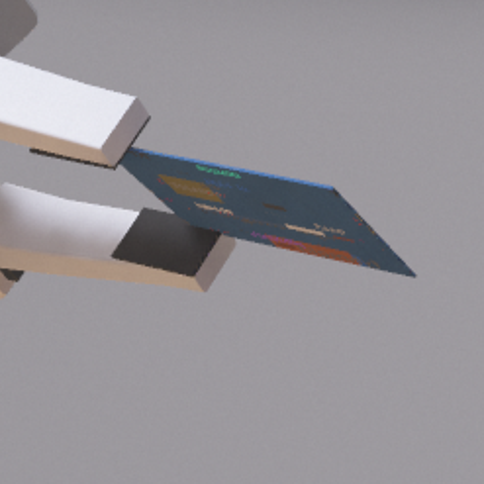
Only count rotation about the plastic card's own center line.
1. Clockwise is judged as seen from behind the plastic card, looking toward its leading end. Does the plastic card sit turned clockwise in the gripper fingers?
yes
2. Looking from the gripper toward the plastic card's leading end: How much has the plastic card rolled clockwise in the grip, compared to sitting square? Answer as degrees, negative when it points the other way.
10
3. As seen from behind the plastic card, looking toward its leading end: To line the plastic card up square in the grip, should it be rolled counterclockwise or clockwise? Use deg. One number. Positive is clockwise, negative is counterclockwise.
-10
